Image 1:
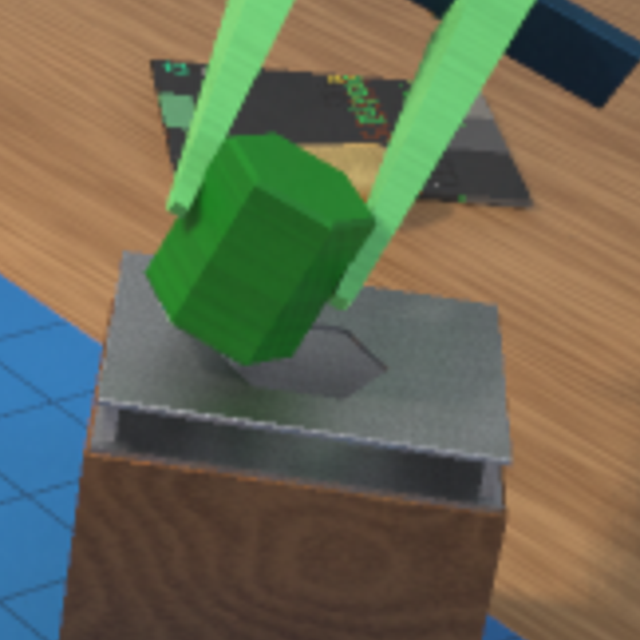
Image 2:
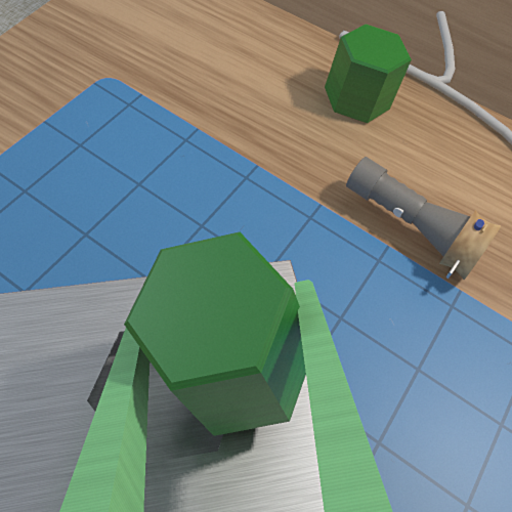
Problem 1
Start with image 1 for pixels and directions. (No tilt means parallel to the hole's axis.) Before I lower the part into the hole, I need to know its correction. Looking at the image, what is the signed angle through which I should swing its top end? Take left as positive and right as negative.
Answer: 21°
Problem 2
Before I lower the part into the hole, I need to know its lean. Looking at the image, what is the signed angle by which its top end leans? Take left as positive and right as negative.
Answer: -21°
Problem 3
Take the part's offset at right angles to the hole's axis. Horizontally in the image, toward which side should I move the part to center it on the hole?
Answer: The right.
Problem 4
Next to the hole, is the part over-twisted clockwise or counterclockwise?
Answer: clockwise
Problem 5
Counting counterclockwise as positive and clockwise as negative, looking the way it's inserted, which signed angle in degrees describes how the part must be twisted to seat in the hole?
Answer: 5°
